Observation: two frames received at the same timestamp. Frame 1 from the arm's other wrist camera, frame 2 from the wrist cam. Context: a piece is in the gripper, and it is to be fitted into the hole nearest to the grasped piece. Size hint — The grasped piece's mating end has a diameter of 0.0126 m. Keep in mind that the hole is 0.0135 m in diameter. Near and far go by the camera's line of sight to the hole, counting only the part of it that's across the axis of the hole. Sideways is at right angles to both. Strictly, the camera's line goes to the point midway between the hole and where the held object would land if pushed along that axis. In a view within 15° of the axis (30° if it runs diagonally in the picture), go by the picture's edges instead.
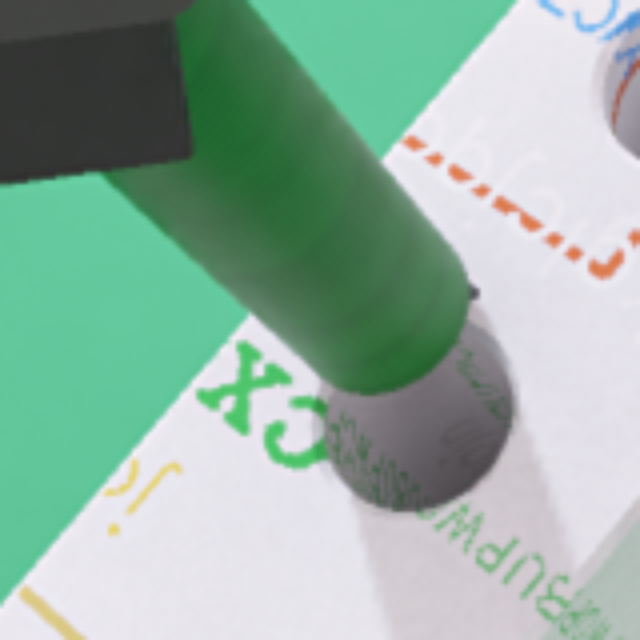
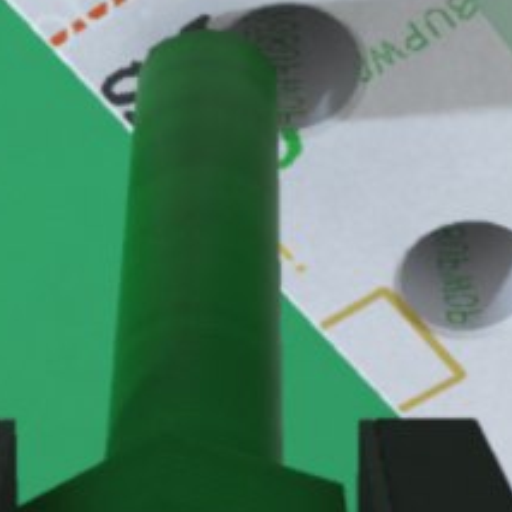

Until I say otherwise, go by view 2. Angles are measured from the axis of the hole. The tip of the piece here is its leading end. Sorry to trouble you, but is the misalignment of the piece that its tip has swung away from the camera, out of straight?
No

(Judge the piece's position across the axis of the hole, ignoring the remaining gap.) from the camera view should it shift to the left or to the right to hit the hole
to the right

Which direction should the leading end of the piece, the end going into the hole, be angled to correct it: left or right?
left
